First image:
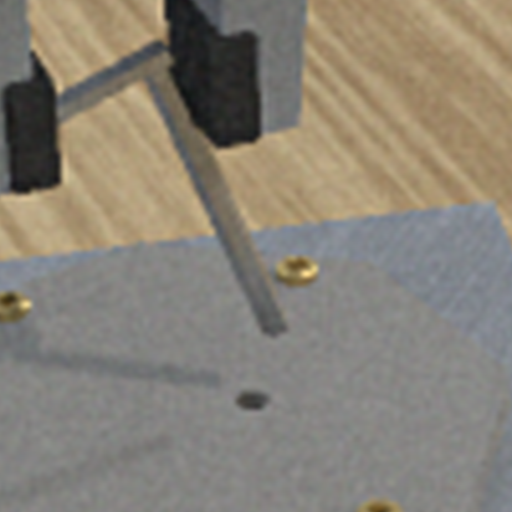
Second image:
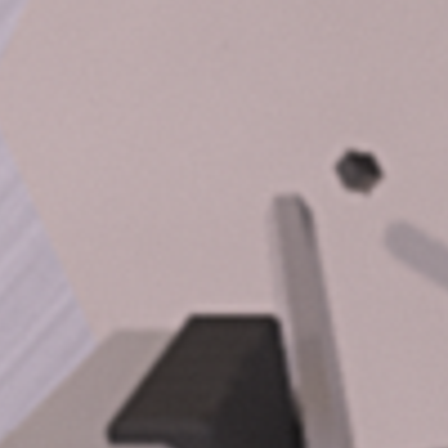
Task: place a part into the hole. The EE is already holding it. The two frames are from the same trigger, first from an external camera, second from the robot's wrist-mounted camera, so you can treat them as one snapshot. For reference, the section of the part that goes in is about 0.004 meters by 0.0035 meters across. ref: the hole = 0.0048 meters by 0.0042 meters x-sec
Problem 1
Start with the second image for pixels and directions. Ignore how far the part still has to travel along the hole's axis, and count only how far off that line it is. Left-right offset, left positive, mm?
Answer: 4 mm
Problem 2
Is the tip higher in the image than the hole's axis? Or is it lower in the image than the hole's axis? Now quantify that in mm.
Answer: 0 mm
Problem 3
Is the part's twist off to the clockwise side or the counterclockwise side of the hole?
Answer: counterclockwise
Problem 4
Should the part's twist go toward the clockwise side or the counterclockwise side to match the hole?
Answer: clockwise
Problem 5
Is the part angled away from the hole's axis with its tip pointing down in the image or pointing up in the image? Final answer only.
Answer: Up
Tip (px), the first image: (277, 328)
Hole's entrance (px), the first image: (252, 400)
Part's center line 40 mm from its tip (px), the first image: (163, 85)
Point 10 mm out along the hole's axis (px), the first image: (249, 335)
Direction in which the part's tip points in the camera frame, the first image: [0.35, 0.76, 0.54]
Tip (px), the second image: (288, 211)
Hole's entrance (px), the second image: (359, 172)
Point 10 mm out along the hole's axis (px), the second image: (332, 213)
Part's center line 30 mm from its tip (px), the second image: (314, 386)
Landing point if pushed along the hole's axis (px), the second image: (318, 169)
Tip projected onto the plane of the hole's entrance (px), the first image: (280, 394)
